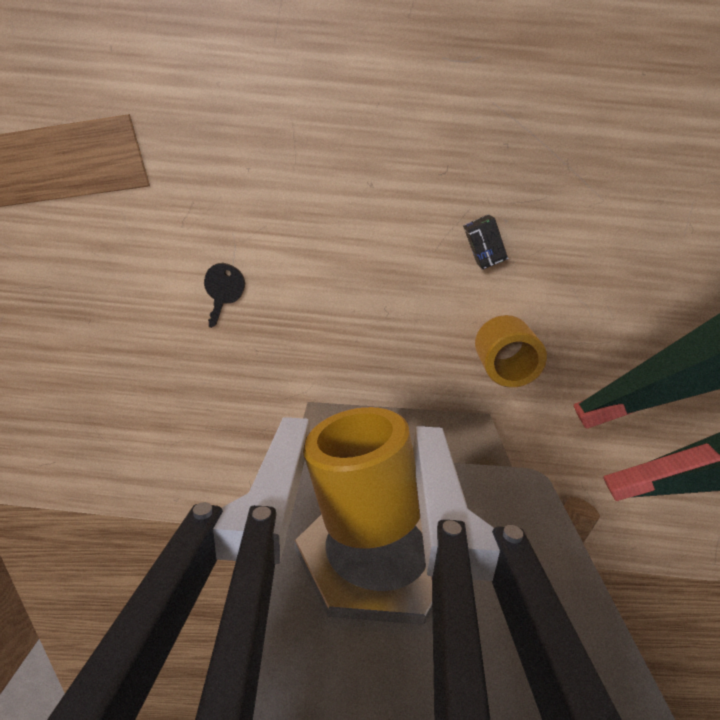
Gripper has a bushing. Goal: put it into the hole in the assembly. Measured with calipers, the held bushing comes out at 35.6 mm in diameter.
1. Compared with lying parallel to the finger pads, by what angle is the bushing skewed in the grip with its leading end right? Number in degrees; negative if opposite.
14
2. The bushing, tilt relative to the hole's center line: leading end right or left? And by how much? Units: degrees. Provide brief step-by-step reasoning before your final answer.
Leading end at [372, 508]
30 mm back along its center line: [355, 438]
If it were straight, that would be at [378, 437]
The difference has a component of 22.6 px left
At about 3.04 px/mm, that's 22.6 / 3.04 = 7.4 mm
Its back end leans asin(7.4 / 30) = 14° that way, so its leading end points right
Final answer: 14 deg right
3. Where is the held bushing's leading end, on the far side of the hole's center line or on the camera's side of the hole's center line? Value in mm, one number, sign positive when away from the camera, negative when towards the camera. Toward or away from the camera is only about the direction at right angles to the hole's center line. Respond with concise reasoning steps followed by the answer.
Leading end at [372, 508], hole at [377, 545]
Gap along the axis ≈ 11.9 mm
Pushed straight in, it lands at [370, 534]
Its miss has a component of 11.0 px away from the camera
Scale that way ≈ 2.13 px/mm
Offset = 11.0 / 2.13 = 5.2 mm
Final answer: 5.2
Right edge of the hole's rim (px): [428, 552]
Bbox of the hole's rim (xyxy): [325, 509, 429, 590]
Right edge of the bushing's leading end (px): [422, 504]
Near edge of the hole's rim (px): [373, 590]
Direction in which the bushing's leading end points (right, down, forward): [0.21, 0.90, 0.39]
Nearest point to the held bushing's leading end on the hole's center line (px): [379, 520]
